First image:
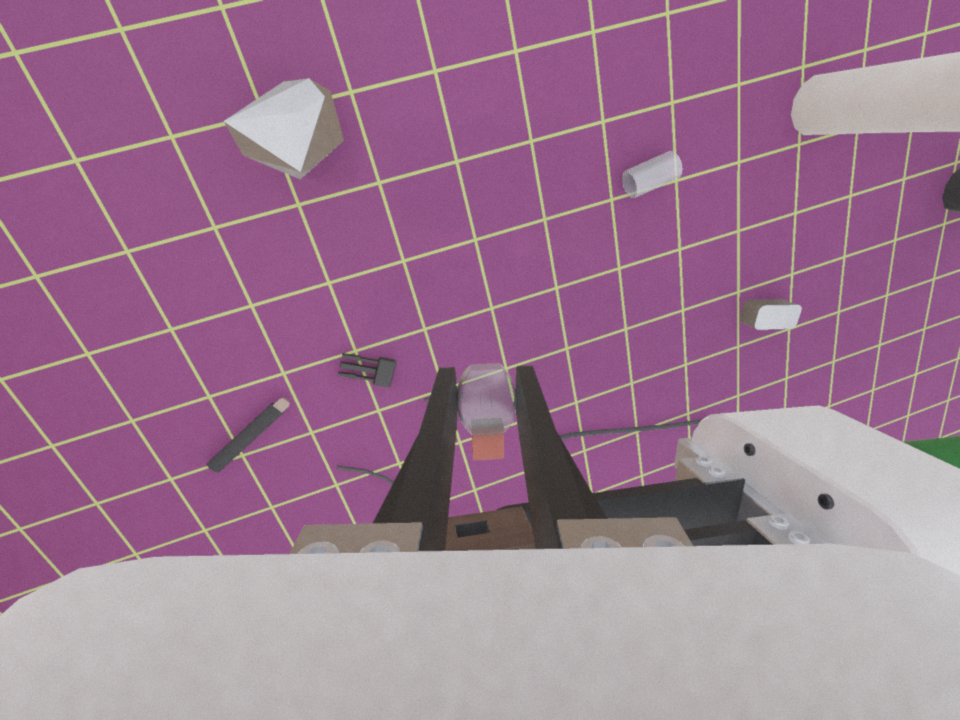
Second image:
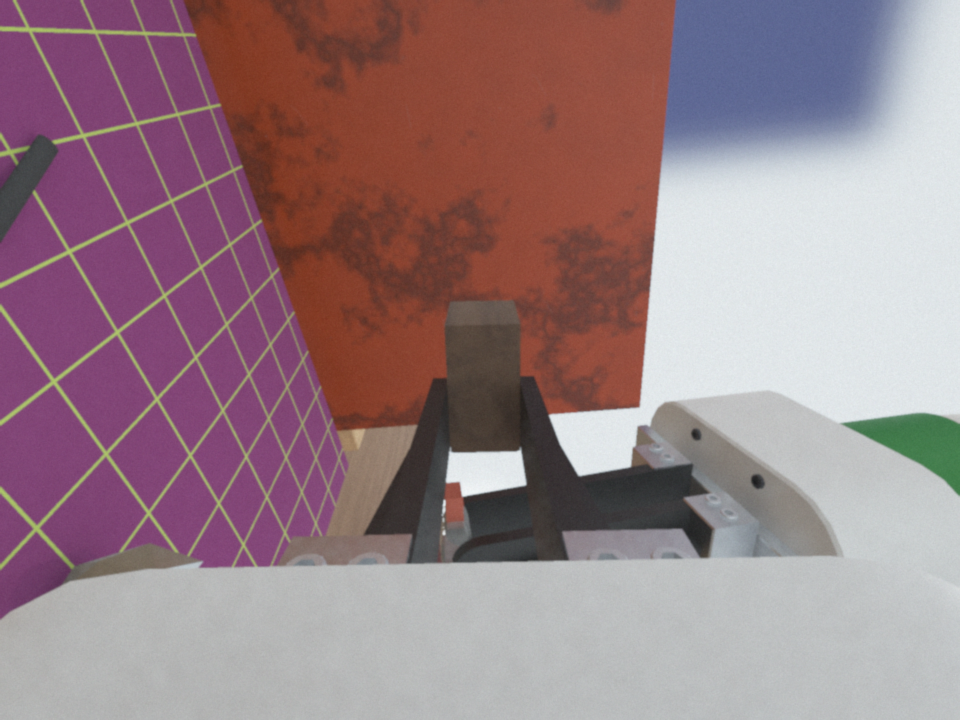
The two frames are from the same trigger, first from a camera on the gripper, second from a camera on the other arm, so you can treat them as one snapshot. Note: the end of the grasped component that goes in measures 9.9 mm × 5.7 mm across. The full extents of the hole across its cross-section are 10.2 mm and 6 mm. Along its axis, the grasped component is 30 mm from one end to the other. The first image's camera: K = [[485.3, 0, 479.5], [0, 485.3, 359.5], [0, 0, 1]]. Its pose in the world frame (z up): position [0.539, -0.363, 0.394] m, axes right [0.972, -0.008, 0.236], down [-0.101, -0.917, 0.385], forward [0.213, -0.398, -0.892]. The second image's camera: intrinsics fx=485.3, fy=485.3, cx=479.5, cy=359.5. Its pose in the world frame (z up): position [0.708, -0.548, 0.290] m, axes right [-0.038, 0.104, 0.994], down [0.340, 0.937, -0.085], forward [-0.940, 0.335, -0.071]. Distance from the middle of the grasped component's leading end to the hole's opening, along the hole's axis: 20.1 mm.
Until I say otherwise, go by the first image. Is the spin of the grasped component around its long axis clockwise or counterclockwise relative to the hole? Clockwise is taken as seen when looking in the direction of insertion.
clockwise
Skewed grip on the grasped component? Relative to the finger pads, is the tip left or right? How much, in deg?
0.0 degrees
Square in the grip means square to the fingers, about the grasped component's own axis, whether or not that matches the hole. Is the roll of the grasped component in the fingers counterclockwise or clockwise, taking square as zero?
counterclockwise
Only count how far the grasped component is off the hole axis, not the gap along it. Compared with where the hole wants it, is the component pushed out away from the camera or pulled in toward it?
Pushed out
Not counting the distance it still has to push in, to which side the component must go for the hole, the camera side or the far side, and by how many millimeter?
To the camera side, 10 mm.
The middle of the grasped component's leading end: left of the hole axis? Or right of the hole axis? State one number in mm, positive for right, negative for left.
6
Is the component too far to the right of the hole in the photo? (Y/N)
Y
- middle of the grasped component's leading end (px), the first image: (487, 455)
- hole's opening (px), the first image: (472, 528)
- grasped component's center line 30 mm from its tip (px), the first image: (485, 367)
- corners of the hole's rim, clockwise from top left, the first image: (454, 525), (486, 520), (490, 532), (457, 537)
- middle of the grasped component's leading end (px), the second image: (453, 490)
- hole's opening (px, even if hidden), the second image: (479, 424)
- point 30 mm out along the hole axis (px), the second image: (481, 500)
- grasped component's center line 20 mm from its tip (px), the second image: (455, 539)
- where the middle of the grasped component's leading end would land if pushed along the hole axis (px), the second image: (450, 436)
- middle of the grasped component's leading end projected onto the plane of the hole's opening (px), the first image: (489, 507)
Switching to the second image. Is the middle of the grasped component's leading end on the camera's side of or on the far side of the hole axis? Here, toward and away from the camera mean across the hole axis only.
camera's side
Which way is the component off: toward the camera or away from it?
Toward the camera, 7 mm.
